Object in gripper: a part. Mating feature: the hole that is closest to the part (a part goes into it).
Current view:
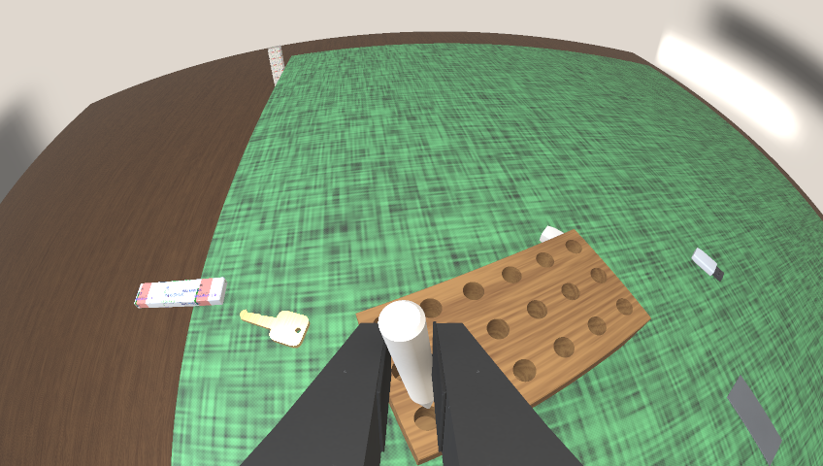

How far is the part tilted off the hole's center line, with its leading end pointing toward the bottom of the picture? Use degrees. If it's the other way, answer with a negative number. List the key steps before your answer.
Leading end at (428, 406)
50 mm back along its center line: (415, 367)
If it were straight, that would be at (435, 367)
The difference has a component of 0.7 px toward the top of the picture
At about 3.09 px/mm, that's 0.7 / 3.09 = 0.2 mm
Its top leans asin(0.2 / 50) = 0° that way
Answer: 0
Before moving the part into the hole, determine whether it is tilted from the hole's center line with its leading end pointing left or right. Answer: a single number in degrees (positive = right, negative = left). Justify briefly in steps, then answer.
Leading end at (428, 406)
50 mm back along its center line: (415, 367)
If it were straight, that would be at (435, 367)
The difference has a component of 19.6 px left
At about 3.38 px/mm, that's 19.6 / 3.38 = 5.8 mm
Its top leans asin(5.8 / 50) = 7° that way, so its leading end points right
Answer: +7
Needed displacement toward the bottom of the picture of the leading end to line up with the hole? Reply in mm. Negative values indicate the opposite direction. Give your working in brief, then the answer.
Leading end at (428, 406), hole at (427, 418)
Gap along the axis ≈ 11.2 mm
Pushed straight in, it lands at (427, 412)
Its miss has a component of 5.9 px toward the top of the picture
Scale that way ≈ 2.05 px/mm
Offset = 5.9 / 2.05 = 2.9 mm
Answer: +2.9
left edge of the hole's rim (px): (413, 418)
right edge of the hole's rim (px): (441, 417)
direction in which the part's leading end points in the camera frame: [0.12, 0.68, 0.72]
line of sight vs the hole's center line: 12°
